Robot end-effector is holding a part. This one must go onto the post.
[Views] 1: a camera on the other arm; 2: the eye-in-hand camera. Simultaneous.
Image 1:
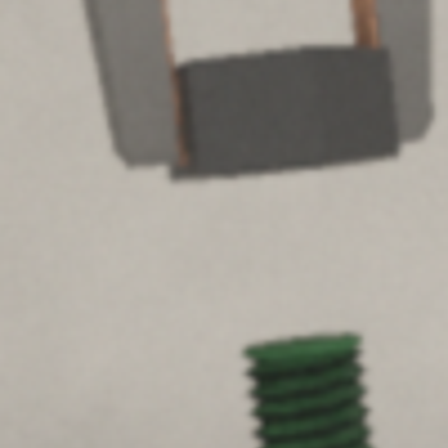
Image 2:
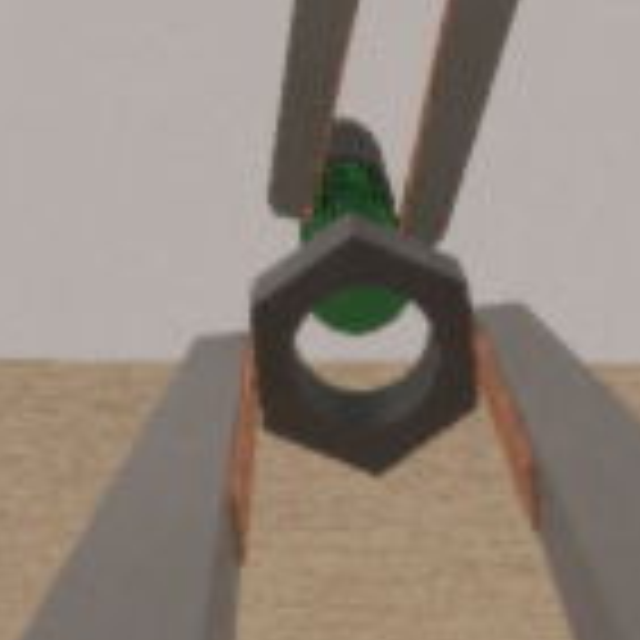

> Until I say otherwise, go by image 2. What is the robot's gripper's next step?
It's lined up and straight, so push it straight on.
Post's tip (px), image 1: (301, 340)
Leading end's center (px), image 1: (284, 170)
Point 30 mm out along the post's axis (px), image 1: (264, 20)
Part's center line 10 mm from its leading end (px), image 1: (272, 63)
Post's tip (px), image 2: (356, 282)
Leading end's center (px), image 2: (361, 325)
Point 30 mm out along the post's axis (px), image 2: (370, 371)
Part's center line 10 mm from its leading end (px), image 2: (365, 357)
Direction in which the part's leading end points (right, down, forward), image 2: [-0.08, -0.17, 0.98]
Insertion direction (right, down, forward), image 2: [-0.08, -0.18, 0.98]
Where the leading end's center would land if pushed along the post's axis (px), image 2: (354, 283)
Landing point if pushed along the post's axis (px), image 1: (303, 340)
